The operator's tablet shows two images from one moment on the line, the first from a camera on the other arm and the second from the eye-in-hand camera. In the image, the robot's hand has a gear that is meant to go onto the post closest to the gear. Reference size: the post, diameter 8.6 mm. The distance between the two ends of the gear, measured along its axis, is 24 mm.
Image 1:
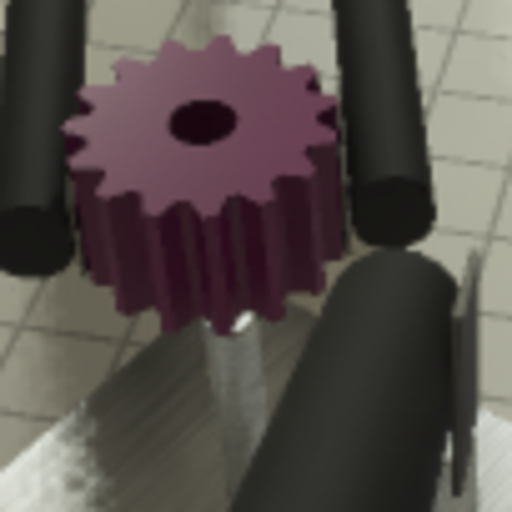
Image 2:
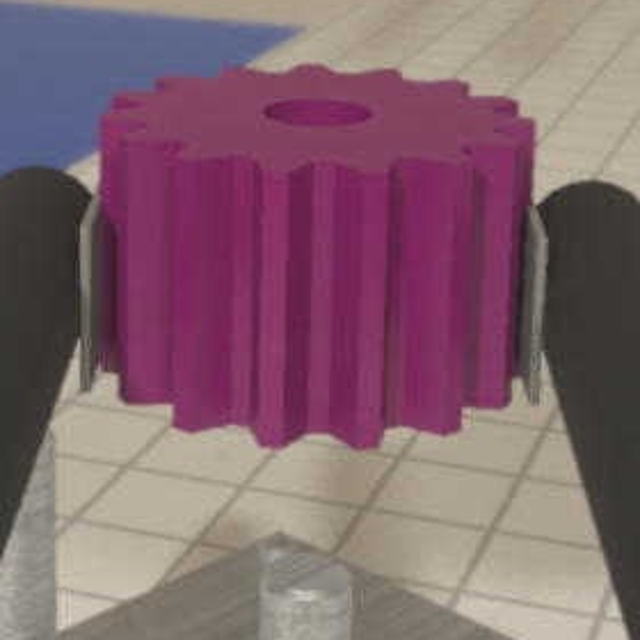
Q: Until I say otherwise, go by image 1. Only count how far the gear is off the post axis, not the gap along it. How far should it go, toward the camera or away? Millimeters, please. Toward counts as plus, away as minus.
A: -3 mm
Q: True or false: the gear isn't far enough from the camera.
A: True
